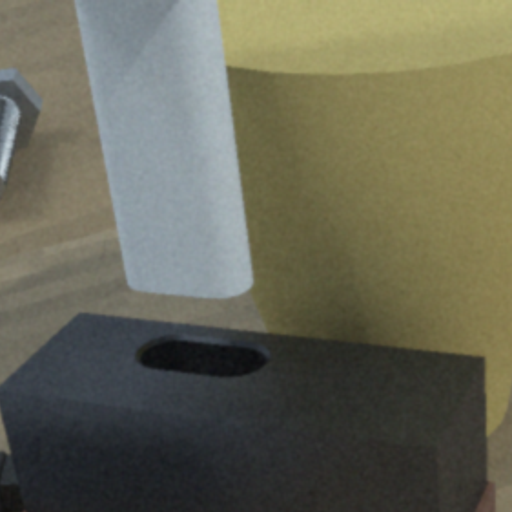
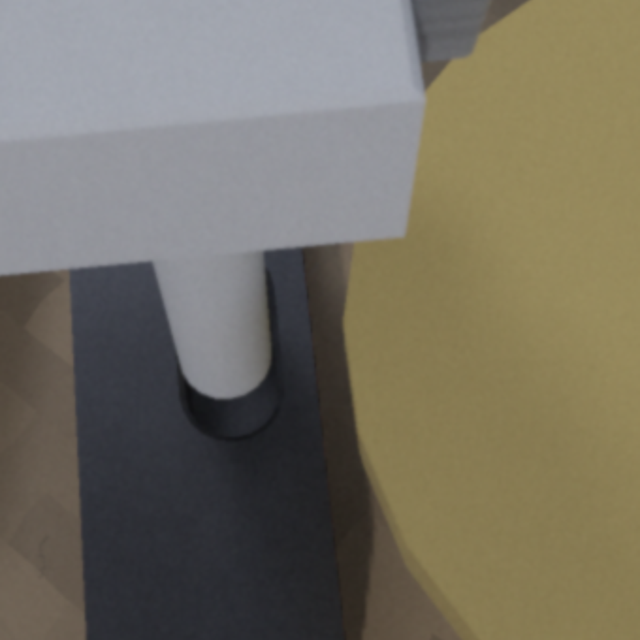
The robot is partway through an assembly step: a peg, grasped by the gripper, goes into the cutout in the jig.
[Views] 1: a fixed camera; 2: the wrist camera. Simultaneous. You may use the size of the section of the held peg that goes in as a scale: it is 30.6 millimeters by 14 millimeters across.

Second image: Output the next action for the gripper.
It's lined up and straight, so slide it straight in.
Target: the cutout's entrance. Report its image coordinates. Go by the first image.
(202, 355)
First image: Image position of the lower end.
(190, 281)
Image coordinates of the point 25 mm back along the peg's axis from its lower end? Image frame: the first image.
(173, 178)
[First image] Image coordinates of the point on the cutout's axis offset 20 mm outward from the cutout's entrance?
(190, 279)
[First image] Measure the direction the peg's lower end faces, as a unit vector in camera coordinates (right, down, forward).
[0.07, 0.84, 0.54]
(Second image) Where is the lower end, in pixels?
(220, 302)
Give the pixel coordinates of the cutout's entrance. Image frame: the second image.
(227, 341)
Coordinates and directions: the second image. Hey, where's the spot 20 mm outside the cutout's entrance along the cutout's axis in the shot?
(220, 302)
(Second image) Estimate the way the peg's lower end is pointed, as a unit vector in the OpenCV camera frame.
[0.05, 0.38, 0.92]
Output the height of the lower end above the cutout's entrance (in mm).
19.5
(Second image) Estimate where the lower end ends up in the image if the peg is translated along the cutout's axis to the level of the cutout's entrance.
(227, 340)
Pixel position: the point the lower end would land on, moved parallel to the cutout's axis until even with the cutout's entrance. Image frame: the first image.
(201, 355)
